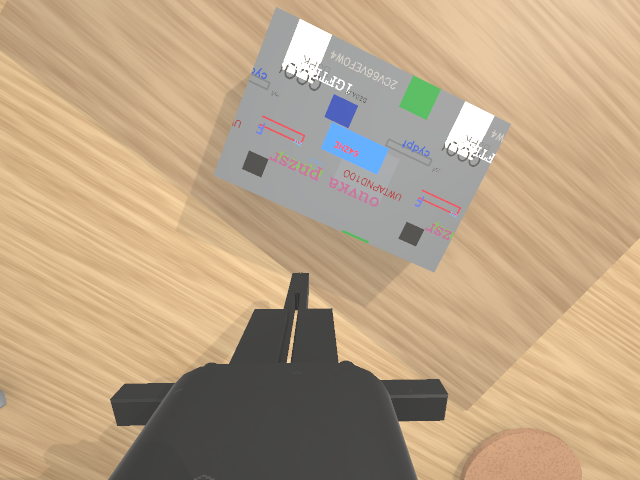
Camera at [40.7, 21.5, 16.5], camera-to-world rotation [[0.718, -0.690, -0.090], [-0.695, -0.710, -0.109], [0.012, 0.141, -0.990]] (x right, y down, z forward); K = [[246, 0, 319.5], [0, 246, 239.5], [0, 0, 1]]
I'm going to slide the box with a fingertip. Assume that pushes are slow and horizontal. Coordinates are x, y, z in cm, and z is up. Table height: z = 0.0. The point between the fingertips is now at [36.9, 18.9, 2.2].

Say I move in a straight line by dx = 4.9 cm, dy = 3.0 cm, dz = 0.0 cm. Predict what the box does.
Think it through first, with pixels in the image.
The push goes from [301, 280] to [325, 185].
In the image, it goes mostly up.
The center of mass is at [356, 155].
The push's line passes left of the center of mass.
Pushing up, left of the center of mass, turns it clockwise.
Answer: It slides, and turns clockwise by about 5° (seen from above).
